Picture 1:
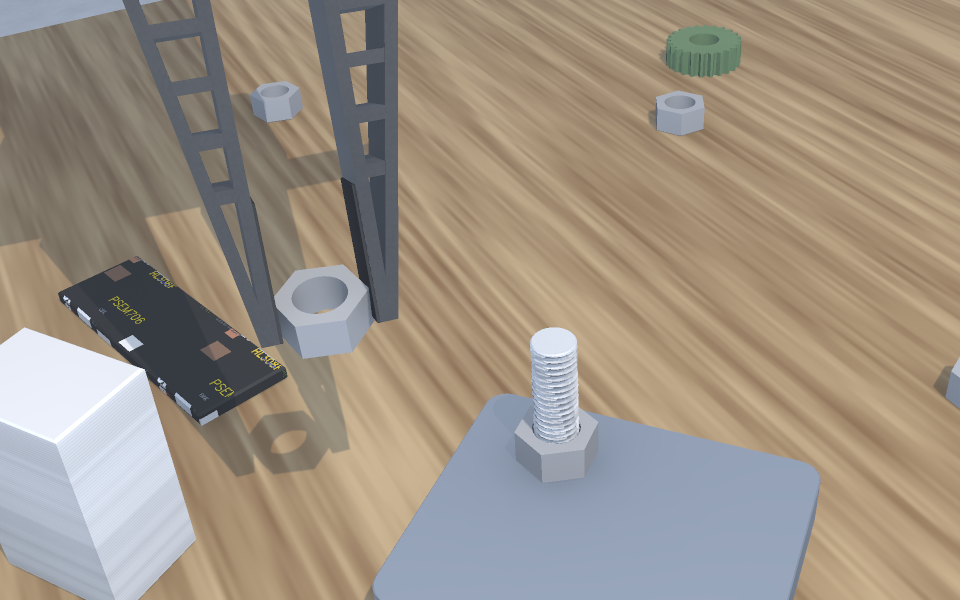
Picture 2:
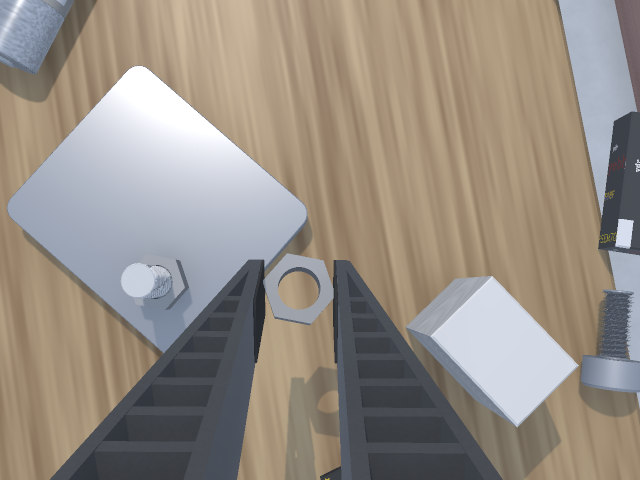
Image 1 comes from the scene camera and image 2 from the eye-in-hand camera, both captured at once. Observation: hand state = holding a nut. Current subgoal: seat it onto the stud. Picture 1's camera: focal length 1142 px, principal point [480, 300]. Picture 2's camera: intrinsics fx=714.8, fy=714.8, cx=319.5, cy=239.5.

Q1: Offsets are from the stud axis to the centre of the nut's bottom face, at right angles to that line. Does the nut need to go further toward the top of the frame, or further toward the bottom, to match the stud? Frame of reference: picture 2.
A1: Further toward the top

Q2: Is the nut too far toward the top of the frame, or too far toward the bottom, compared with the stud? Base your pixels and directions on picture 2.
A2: Too far toward the bottom

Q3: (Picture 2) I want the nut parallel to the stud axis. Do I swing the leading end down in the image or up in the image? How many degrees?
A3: Up, 6°

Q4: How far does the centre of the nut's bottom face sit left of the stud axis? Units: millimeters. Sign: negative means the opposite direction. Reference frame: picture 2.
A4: -44.8

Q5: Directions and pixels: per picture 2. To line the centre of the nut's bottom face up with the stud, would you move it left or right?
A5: Left

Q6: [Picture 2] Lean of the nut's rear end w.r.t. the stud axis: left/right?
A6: Right
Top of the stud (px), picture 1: [553, 340]
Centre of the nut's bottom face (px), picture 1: [327, 327]
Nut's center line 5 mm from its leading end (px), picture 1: [322, 308]
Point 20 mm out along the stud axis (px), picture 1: [550, 259]
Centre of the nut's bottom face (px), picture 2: [298, 291]
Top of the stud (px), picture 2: [137, 280]
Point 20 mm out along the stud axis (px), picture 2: [118, 279]
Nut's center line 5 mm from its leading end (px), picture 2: [298, 289]
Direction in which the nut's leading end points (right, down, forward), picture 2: [-0.06, 0.17, 0.98]
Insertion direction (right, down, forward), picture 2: [-0.02, 0.07, 1.00]
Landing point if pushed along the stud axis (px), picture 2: [298, 291]
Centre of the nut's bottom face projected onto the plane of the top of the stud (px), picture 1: [337, 384]
